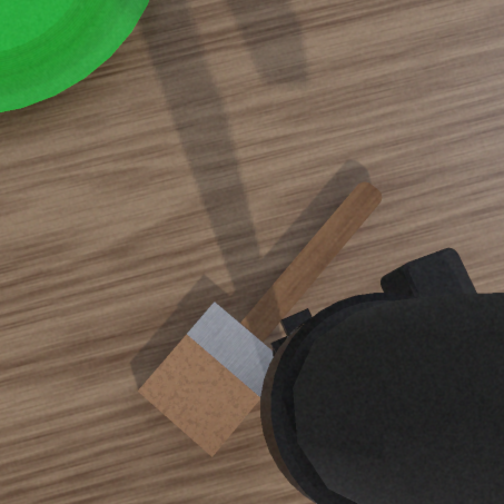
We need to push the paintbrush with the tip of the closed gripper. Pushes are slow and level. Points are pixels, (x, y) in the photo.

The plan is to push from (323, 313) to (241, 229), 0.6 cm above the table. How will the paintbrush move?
It slides, and turns counterclockwise by about 40° (seen from above).
